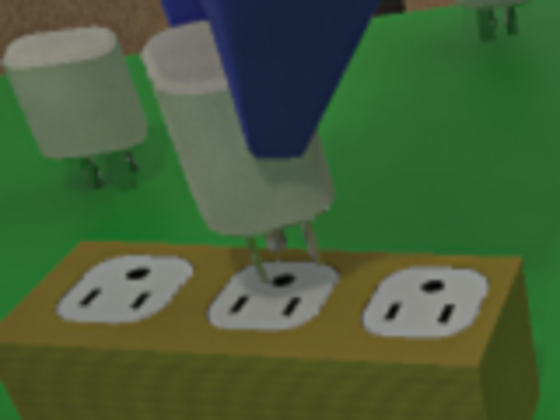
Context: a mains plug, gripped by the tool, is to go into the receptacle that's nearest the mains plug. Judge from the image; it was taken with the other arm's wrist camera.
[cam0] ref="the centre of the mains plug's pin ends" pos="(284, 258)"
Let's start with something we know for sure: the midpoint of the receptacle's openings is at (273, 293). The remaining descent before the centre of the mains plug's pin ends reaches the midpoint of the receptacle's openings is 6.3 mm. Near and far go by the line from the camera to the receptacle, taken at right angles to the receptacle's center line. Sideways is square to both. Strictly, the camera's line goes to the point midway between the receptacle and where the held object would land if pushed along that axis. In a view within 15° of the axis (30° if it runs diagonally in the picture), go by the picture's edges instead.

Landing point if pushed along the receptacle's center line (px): (291, 281)
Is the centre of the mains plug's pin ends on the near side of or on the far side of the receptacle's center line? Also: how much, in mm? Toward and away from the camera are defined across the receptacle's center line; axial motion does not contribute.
Far side, 3.7 mm
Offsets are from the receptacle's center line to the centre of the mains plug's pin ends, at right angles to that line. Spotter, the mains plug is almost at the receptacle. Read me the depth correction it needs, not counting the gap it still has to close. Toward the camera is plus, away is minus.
+3.7 mm
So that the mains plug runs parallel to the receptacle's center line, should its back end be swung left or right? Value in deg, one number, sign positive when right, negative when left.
1
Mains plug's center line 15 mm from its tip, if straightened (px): (267, 201)
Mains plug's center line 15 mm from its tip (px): (266, 202)
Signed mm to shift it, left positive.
4.7 mm
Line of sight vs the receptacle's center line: 60 degrees
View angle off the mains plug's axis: 59 degrees
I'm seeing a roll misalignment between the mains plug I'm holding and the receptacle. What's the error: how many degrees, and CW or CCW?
36° CCW
